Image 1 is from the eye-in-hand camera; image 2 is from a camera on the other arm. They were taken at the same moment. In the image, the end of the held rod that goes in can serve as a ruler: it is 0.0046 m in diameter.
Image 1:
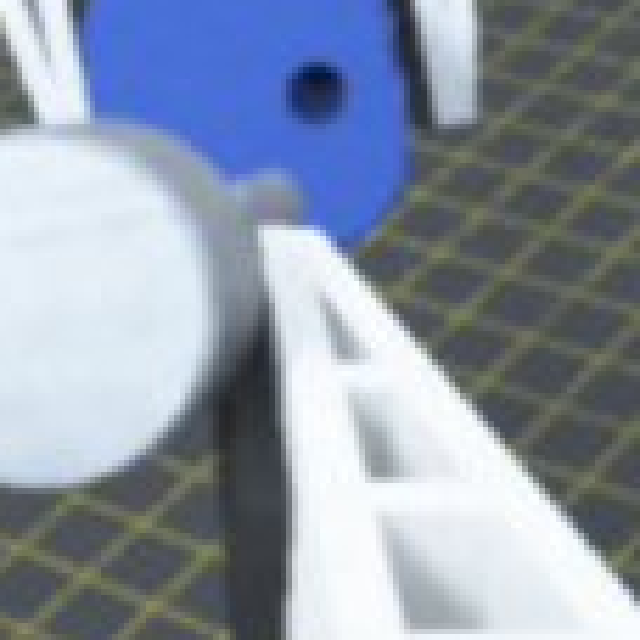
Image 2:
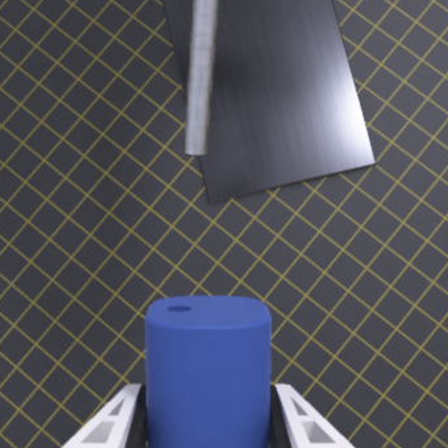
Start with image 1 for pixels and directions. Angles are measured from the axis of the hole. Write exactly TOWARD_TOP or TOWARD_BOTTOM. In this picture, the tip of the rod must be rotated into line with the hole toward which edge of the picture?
TOWARD_TOP
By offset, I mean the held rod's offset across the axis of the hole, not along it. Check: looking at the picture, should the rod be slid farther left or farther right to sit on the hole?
Farther right
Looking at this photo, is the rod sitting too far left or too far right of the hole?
It's sitting too far left.
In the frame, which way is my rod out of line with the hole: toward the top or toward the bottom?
bottom
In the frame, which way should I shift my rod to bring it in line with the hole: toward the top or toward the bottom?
top
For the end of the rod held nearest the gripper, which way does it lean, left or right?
left
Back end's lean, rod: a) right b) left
b
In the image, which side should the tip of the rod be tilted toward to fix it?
Left
